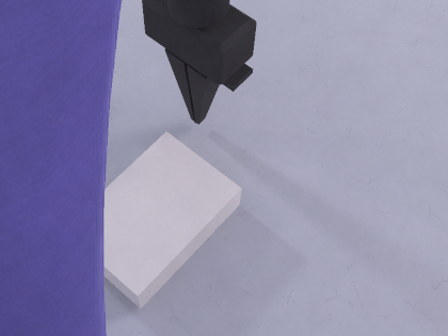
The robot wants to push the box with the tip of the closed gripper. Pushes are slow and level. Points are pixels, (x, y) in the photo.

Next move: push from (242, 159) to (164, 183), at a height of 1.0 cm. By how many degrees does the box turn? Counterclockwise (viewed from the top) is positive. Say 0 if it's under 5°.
12
